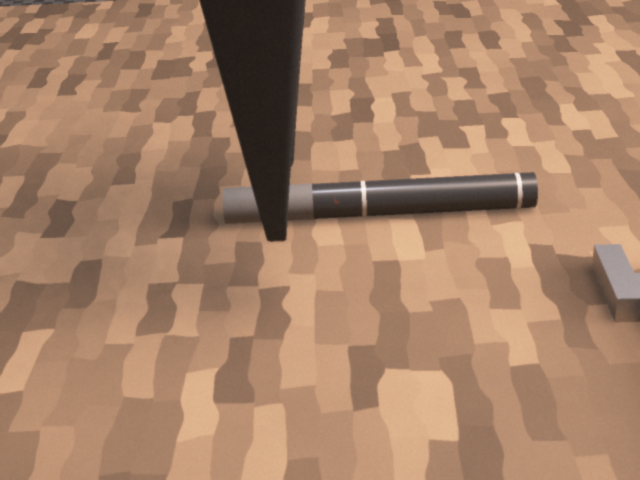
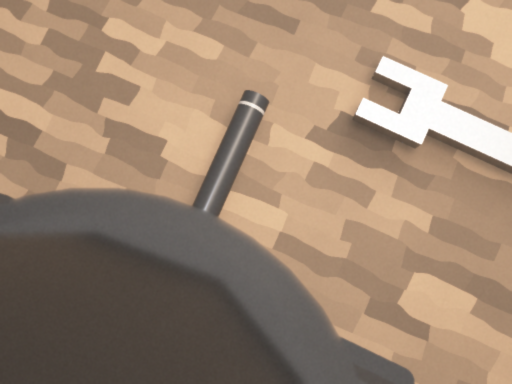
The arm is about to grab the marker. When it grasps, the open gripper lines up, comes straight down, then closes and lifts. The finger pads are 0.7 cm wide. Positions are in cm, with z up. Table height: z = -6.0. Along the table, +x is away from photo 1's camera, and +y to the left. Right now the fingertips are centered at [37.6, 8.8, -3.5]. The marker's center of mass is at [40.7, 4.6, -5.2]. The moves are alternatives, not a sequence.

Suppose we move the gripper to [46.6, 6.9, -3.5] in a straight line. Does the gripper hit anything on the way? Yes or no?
No

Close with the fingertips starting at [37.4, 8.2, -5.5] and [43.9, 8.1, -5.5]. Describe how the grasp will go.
It's held firmly, and lifts cleanly.

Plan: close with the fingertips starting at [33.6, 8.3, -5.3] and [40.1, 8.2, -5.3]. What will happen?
A finger hits the marker on the way in.
